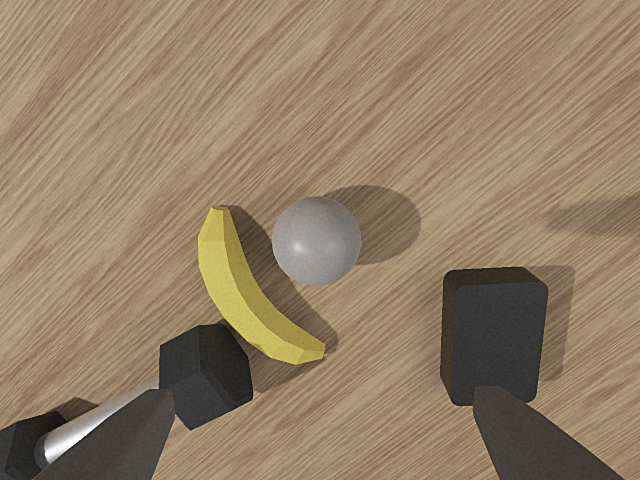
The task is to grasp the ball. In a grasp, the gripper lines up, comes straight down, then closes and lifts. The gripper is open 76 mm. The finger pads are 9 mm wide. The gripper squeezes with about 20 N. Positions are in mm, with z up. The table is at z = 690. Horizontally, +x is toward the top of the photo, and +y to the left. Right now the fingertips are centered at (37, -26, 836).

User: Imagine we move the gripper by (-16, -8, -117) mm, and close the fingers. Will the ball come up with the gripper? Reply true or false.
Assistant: false
